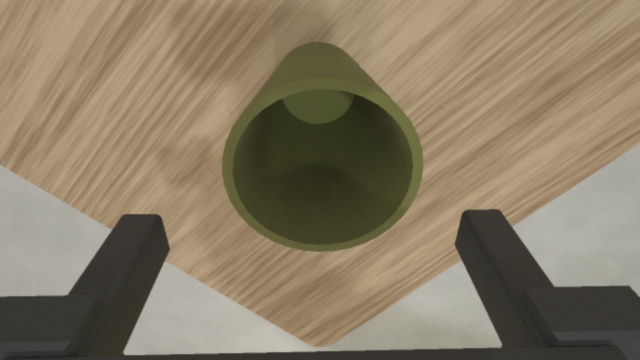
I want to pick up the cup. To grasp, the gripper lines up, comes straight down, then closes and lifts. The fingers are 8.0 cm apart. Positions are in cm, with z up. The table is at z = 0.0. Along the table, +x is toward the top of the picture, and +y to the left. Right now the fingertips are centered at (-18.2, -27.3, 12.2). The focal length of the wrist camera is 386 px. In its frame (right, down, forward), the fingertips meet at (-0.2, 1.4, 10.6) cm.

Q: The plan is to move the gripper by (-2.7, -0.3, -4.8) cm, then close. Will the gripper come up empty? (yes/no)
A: yes

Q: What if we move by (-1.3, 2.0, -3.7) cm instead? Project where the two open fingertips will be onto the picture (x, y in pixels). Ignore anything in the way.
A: (150, 197) and (365, 194)

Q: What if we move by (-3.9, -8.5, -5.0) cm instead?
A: (415, 226) and (594, 223)

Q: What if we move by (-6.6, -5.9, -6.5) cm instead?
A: (351, 250) and (507, 247)

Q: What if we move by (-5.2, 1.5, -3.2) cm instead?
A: (179, 281) and (372, 278)

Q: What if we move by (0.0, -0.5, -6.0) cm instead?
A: (225, 138) and (422, 136)
